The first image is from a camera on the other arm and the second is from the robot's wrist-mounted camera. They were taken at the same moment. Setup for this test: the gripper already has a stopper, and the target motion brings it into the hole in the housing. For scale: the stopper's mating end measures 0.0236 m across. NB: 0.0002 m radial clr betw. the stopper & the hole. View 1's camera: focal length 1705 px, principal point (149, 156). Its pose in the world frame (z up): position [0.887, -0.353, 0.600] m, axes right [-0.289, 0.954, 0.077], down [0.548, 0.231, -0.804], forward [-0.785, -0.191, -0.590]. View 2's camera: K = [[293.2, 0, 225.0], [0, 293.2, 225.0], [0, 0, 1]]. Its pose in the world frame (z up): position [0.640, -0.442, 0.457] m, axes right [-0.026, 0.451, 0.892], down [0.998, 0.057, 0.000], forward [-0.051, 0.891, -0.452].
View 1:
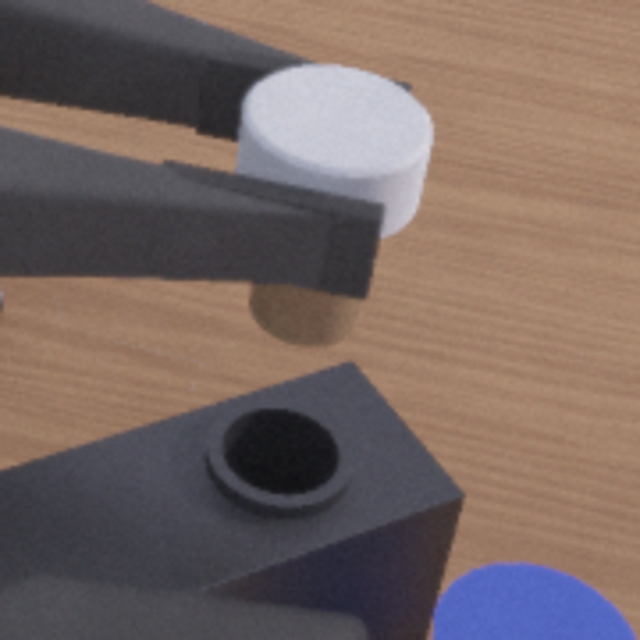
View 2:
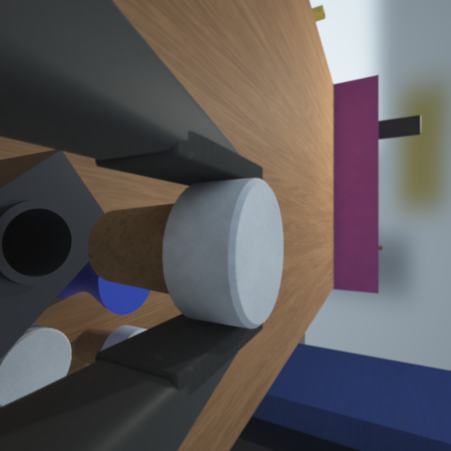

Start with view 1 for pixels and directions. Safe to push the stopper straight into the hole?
Yes. It's lined up and straight, so slide it straight in.
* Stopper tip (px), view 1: (304, 309)
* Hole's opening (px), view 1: (280, 450)
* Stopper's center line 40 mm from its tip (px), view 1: (334, 137)
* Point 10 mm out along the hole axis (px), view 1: (286, 415)
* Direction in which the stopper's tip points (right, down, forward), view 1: [-0.08, 0.80, 0.59]
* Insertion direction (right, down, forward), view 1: [-0.08, 0.80, 0.59]
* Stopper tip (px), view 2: (118, 245)
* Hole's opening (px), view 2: (40, 242)
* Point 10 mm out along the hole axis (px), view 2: (58, 243)
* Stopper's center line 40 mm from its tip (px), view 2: (244, 251)
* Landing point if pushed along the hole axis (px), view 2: (40, 242)
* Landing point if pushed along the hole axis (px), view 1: (280, 450)
